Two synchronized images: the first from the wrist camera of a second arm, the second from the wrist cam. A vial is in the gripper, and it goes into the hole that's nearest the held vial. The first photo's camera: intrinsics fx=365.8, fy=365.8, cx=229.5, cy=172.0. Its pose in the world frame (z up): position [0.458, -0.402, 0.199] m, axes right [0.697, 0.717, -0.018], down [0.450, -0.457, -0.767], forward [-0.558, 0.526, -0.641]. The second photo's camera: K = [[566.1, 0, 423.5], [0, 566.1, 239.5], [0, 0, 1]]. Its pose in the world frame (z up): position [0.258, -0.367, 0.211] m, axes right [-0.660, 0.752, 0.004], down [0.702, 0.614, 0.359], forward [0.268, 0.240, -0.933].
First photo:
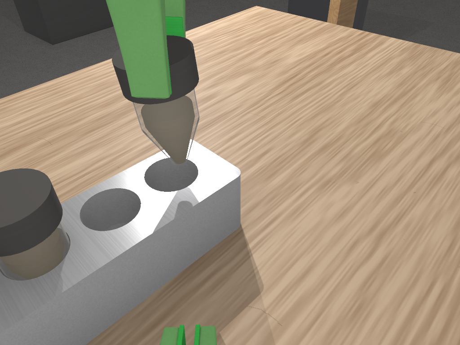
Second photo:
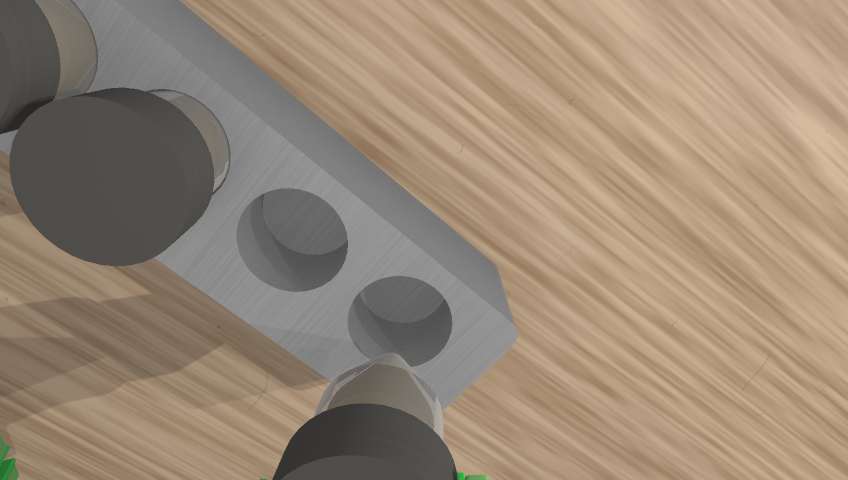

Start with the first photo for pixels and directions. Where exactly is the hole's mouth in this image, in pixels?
[171, 173]
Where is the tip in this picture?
[180, 161]
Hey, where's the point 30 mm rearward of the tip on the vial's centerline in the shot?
[168, 113]
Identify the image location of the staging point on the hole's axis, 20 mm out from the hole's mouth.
[166, 144]
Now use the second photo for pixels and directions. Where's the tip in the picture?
[391, 364]
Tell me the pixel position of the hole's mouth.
[399, 323]
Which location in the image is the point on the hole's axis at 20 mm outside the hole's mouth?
[397, 363]
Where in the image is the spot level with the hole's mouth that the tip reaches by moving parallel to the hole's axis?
[392, 343]
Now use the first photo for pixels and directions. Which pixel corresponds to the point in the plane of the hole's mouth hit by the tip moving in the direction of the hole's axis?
[182, 176]
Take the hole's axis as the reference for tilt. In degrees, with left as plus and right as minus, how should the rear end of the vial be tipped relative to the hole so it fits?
-5°
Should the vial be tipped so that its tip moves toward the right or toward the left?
Its tip should move toward the left.
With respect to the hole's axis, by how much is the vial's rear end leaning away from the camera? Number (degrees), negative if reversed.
-1
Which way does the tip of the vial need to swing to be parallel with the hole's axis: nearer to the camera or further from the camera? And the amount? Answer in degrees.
nearer, 1°
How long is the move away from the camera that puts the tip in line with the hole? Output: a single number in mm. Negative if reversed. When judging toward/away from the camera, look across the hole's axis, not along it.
3.9
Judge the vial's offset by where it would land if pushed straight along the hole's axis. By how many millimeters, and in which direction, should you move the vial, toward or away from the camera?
3.9 mm away from the camera
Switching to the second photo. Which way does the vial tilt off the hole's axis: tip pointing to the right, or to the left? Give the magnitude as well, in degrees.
right, 3°
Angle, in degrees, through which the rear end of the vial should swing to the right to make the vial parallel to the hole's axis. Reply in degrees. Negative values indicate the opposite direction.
3
